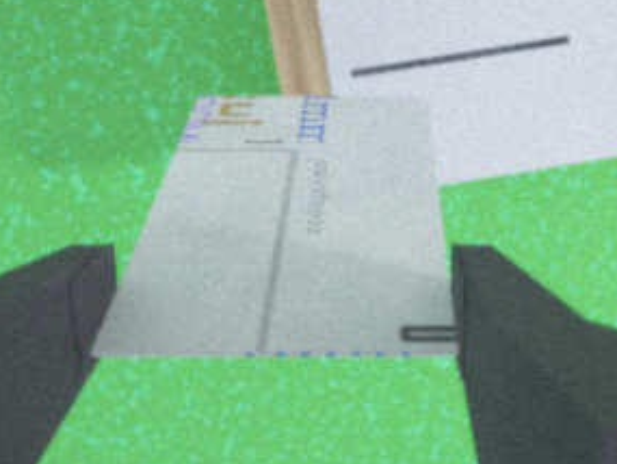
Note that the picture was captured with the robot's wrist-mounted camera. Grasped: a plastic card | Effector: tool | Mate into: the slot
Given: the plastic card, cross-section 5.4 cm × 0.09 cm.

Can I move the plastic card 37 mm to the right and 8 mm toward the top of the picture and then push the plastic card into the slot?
No. Swing the plastic card's back end 5.2° to the right and 14.0° toward the top of the picture, pivoting on its leading end. Twist it 7.3° anticlockwise, as seen from its back end. Then make that move, and slide it straight in.
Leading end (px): [313, 98]
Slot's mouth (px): [460, 56]
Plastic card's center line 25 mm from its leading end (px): [305, 150]
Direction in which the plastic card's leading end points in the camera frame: [0.00, -0.58, 0.82]

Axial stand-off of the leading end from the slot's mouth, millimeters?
Hard to tell when looking along the axis: about 0 to 21 mm. A look from the side would help.
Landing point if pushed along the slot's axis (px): [312, 90]
